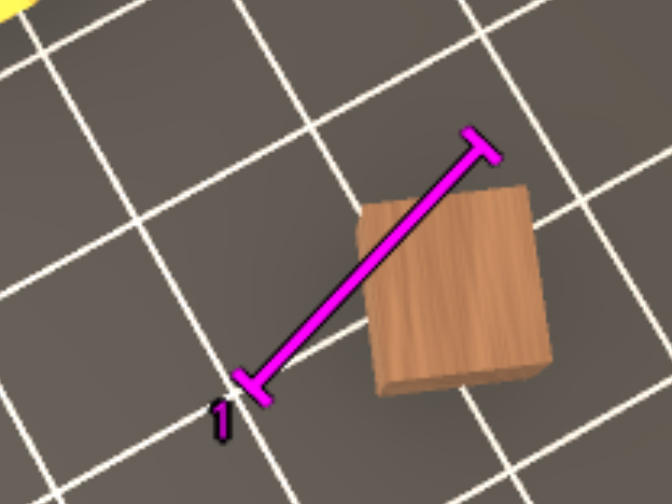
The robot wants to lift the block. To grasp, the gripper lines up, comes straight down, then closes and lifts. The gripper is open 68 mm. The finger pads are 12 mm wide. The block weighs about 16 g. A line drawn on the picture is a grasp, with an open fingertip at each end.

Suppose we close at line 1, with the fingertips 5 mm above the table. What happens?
It slips out as the fingers close.
